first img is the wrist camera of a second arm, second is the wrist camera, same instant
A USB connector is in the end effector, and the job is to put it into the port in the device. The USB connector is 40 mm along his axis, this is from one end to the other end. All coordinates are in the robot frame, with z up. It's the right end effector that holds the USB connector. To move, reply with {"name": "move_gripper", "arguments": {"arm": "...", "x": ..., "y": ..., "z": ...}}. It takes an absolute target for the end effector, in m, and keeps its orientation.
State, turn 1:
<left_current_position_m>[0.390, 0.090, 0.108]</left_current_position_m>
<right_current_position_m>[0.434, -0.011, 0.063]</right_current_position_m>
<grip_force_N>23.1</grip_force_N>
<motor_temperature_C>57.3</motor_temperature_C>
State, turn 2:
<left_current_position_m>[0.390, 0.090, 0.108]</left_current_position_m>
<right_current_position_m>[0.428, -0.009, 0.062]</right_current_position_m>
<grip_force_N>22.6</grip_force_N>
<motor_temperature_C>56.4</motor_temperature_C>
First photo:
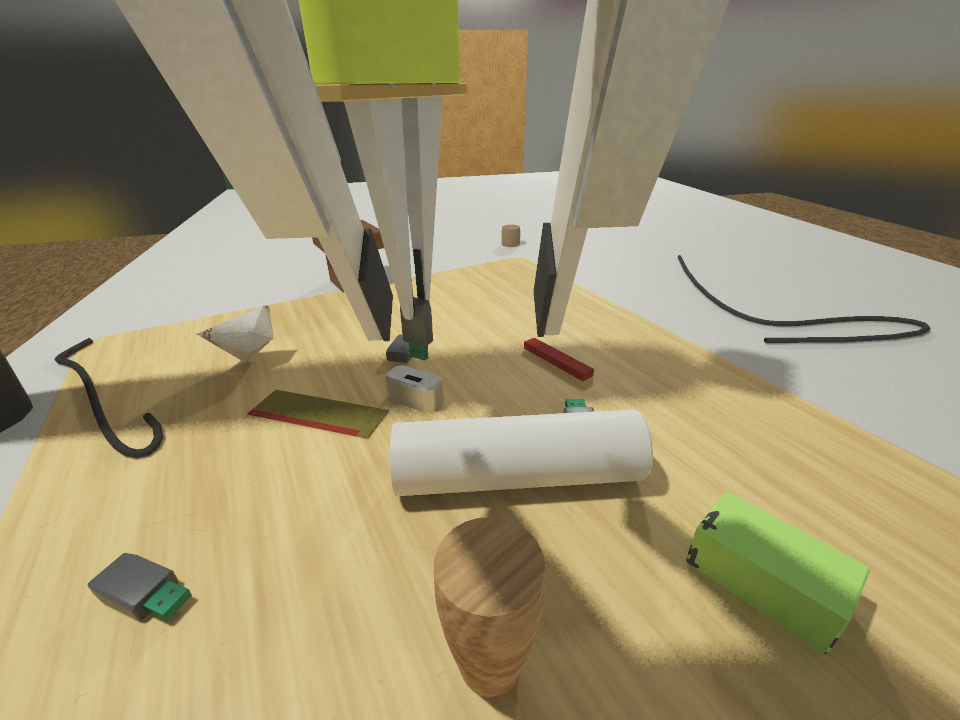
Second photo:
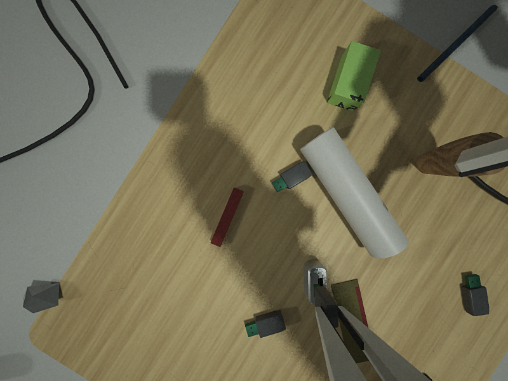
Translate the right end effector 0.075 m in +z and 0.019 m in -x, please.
{"name": "move_gripper", "arguments": {"arm": "right", "x": 0.409, "y": -0.009, "z": 0.137}}

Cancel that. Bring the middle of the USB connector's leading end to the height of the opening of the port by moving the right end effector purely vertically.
{"name": "move_gripper", "arguments": {"arm": "right", "x": 0.428, "y": -0.009, "z": 0.050}}
